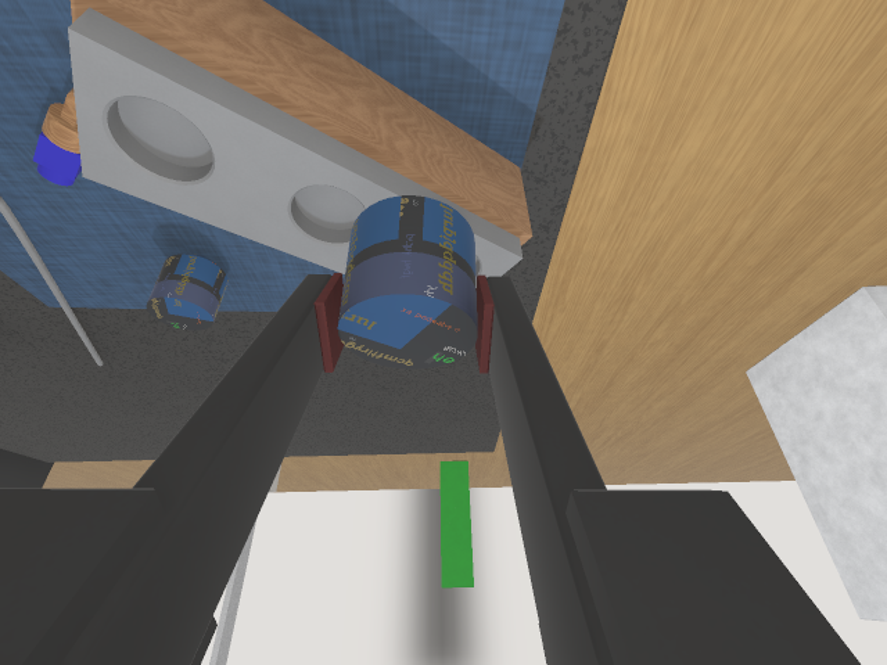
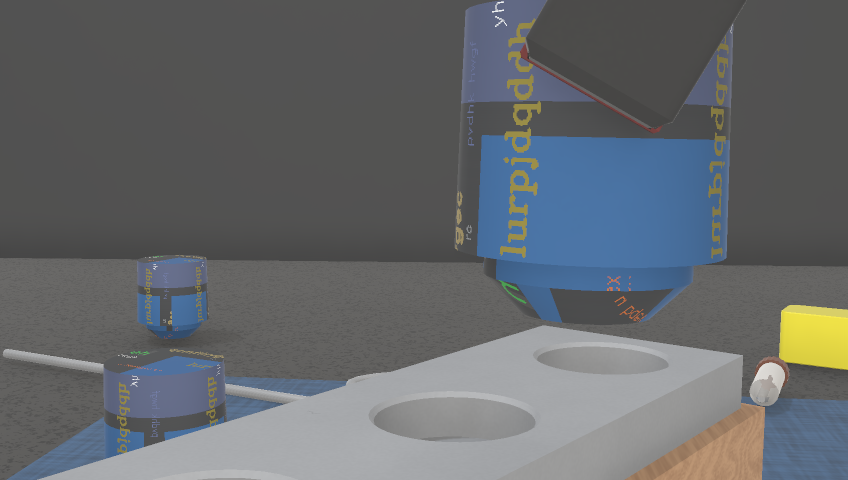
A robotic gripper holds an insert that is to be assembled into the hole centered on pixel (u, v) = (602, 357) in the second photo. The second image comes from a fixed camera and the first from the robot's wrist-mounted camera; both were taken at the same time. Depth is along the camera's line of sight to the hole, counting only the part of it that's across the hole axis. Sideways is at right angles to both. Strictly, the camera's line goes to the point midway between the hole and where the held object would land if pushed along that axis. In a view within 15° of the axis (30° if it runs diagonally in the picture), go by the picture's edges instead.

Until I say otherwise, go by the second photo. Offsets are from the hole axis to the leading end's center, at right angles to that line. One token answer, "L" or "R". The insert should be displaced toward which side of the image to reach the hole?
R
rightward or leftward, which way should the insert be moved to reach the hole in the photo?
rightward
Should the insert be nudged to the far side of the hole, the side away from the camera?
Yes
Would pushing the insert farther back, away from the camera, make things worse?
No
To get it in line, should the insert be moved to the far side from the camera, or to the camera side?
To the far side from the camera, 87 mm.
